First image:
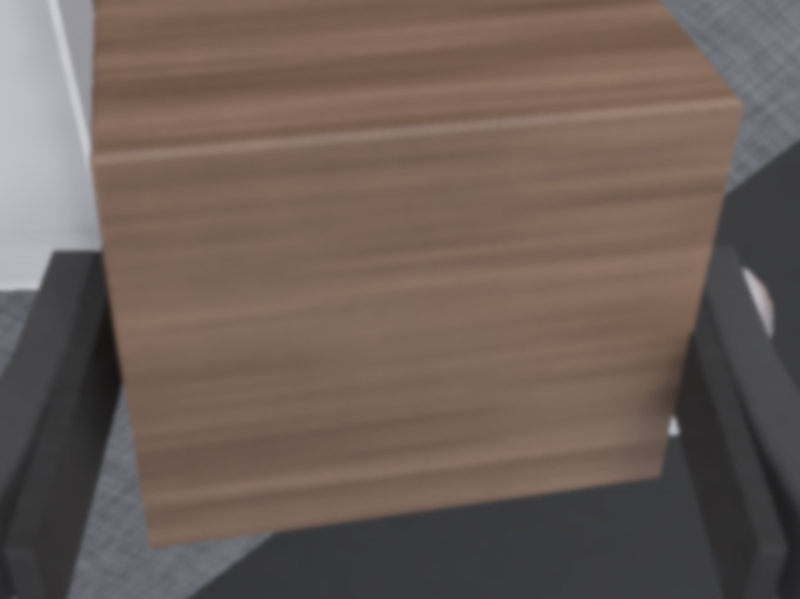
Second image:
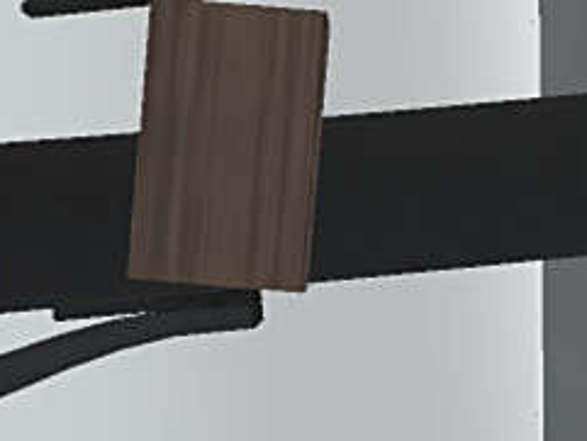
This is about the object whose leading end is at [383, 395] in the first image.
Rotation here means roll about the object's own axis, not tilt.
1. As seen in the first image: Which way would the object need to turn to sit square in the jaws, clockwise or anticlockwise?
Clockwise

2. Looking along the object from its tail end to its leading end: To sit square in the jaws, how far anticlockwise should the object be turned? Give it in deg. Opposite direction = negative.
-11
